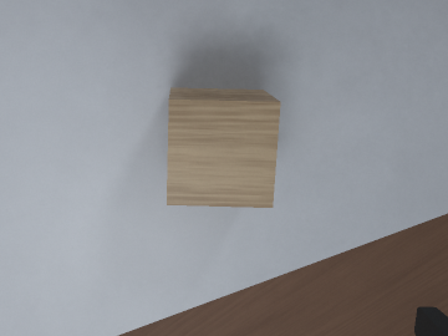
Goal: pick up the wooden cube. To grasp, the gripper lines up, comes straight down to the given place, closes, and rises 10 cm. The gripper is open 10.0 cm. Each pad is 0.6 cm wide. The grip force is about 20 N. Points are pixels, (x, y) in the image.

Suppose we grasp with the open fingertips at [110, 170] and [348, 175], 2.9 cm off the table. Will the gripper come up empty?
No.
